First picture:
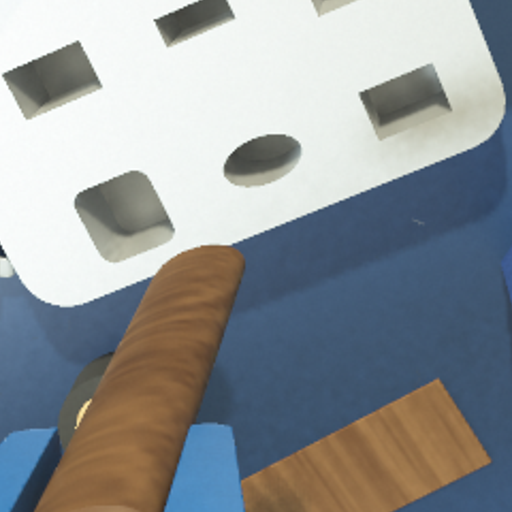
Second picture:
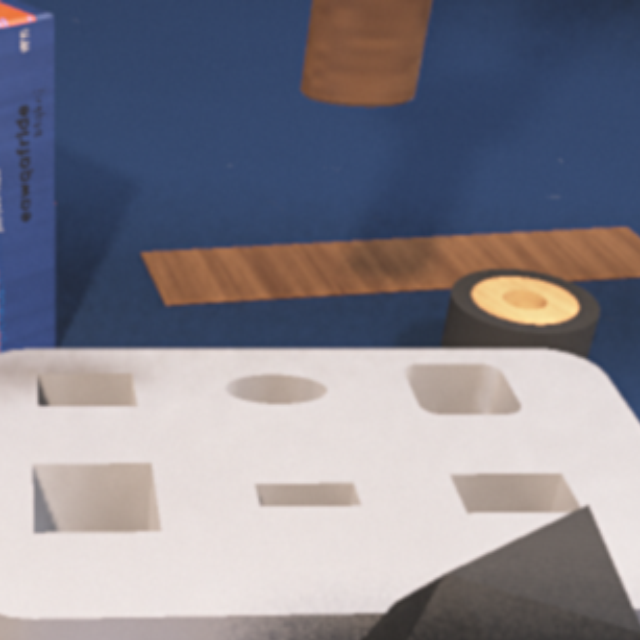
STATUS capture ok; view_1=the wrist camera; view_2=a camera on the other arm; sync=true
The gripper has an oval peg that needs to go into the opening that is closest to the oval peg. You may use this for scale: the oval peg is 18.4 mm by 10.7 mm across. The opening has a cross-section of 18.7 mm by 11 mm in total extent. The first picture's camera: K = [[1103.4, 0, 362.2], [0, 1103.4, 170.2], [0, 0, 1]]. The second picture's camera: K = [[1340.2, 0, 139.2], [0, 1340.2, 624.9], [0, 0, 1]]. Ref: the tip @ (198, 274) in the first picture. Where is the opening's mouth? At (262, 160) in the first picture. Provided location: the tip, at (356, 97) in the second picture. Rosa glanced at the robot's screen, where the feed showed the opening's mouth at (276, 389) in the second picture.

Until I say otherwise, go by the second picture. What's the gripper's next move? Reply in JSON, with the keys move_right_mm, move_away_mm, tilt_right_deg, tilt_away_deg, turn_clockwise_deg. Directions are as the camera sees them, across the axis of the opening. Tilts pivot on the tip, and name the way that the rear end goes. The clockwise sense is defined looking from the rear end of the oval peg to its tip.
{"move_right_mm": -7.5, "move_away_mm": -3.7, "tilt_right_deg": -1, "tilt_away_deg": 0, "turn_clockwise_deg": 2}

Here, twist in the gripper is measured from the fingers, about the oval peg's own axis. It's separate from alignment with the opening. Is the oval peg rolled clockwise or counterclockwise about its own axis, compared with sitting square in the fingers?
counterclockwise
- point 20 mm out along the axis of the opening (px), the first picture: (253, 190)
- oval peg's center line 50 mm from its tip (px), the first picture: (135, 426)
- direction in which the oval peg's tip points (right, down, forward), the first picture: [0.03, -0.33, 0.95]
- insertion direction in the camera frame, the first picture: [0.01, -0.31, 0.95]
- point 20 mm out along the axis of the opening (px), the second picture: (287, 285)
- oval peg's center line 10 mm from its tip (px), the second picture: (367, 30)
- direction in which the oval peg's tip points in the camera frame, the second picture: [-0.06, 0.78, 0.63]
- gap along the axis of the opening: 51.2 mm
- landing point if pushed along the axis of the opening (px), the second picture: (318, 383)
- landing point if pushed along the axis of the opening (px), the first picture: (233, 182)
